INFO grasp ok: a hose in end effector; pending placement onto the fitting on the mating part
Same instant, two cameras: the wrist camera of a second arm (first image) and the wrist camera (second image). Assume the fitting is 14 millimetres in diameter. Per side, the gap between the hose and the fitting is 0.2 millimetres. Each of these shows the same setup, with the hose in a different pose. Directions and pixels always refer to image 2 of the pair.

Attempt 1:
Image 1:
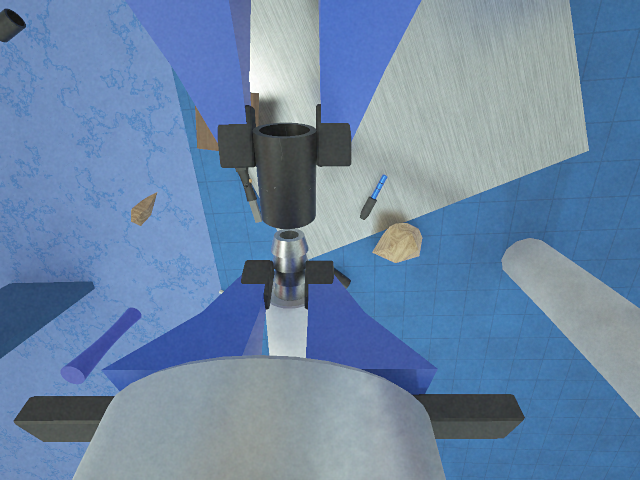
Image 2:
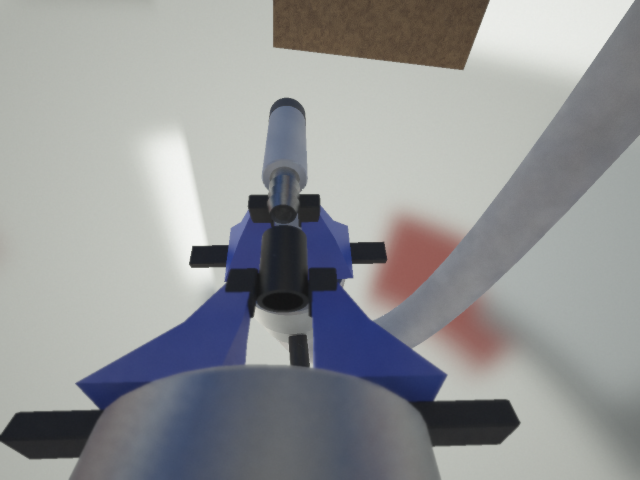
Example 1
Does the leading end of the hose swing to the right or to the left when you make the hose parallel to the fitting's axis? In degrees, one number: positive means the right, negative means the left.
+1
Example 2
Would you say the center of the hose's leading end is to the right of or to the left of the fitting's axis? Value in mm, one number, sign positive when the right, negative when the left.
+1.0
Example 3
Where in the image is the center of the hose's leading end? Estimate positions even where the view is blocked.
[284, 238]
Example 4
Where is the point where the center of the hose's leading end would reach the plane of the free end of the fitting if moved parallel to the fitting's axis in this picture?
[285, 222]

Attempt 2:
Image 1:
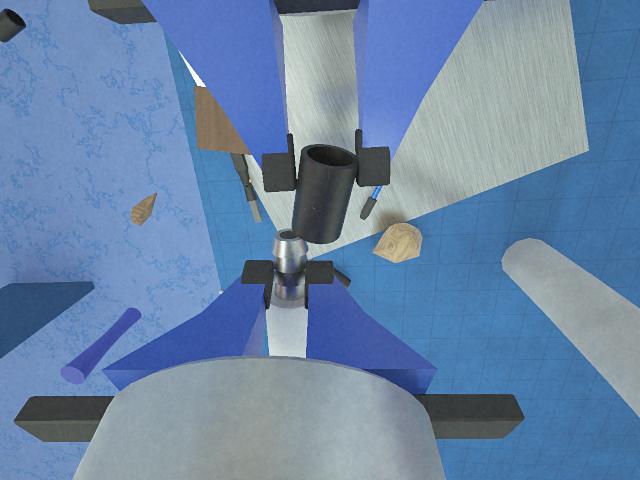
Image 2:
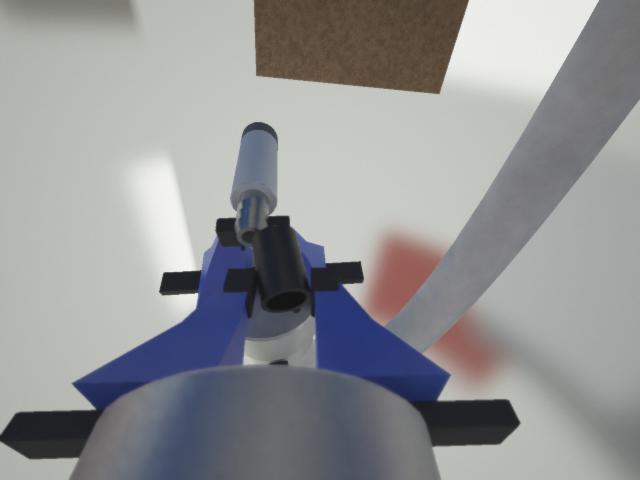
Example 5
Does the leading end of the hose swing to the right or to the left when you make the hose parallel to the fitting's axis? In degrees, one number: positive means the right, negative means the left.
+10
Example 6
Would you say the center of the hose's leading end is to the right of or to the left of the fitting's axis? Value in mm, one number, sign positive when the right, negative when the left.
+9.5
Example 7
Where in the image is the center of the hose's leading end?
[274, 239]
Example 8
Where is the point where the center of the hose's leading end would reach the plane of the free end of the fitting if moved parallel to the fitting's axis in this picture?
[274, 235]

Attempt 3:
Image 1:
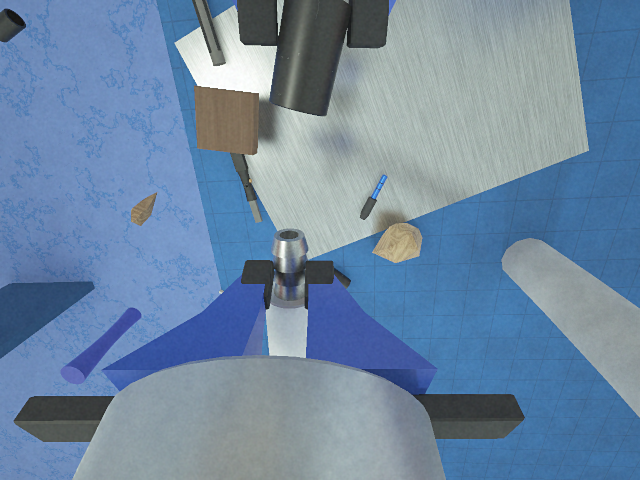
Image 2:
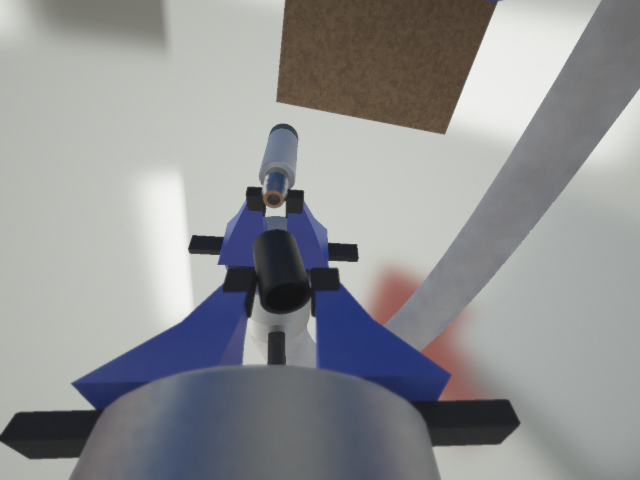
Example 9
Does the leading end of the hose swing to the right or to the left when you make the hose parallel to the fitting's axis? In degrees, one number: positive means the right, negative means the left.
+13
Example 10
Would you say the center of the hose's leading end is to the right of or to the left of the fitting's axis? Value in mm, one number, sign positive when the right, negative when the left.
+3.6
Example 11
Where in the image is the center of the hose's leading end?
[274, 246]
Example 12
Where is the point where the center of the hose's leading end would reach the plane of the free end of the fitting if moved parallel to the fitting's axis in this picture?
[281, 195]

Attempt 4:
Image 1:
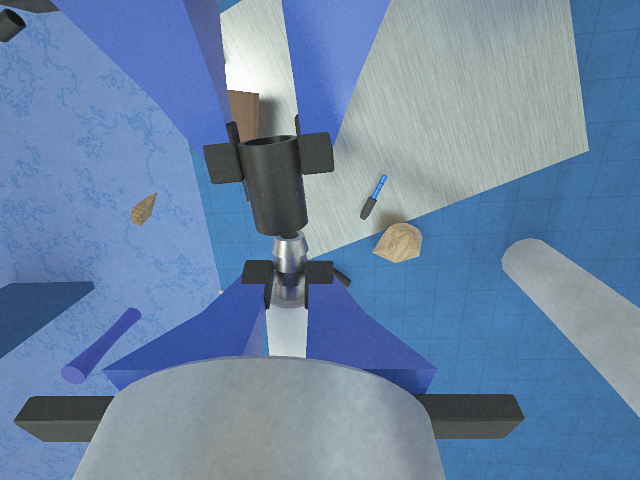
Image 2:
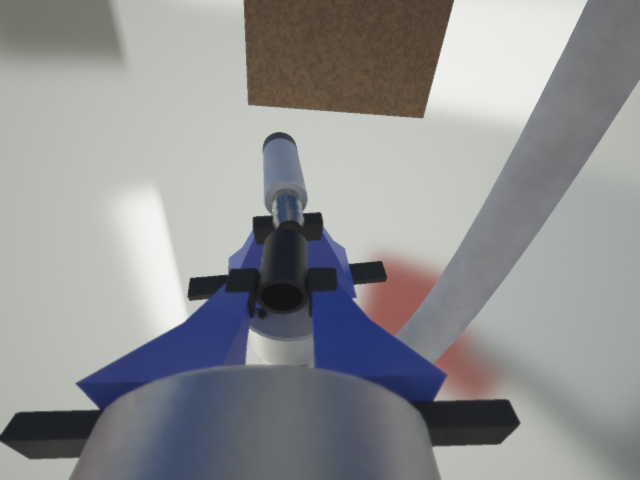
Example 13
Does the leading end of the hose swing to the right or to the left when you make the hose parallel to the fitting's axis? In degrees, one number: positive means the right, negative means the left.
-7
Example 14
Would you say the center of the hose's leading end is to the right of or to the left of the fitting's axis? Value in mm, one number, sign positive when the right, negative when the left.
-2.0
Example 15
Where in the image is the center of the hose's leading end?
[286, 246]
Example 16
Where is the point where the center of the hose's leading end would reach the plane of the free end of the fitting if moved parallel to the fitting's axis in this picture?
[285, 237]

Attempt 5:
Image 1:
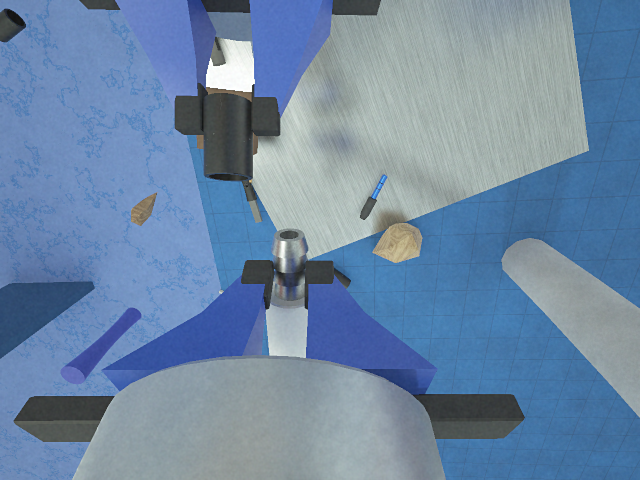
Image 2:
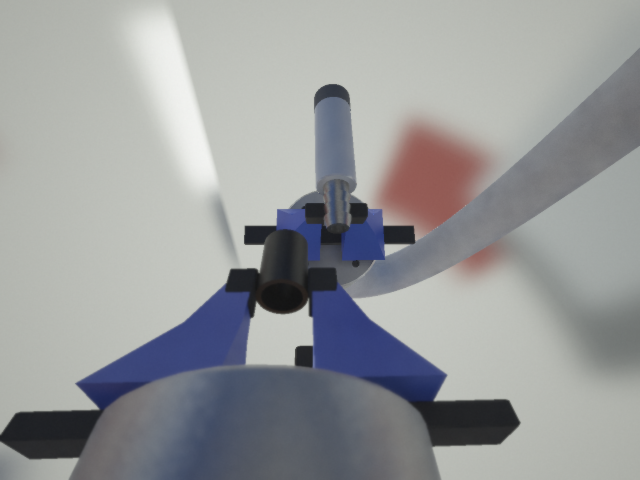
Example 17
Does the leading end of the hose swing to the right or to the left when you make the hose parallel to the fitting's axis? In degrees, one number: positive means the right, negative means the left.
+1
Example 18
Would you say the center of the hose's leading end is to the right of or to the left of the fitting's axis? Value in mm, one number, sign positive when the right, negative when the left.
-23.2
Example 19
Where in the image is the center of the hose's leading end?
[286, 246]
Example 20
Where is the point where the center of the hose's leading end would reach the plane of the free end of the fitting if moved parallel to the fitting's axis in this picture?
[287, 211]
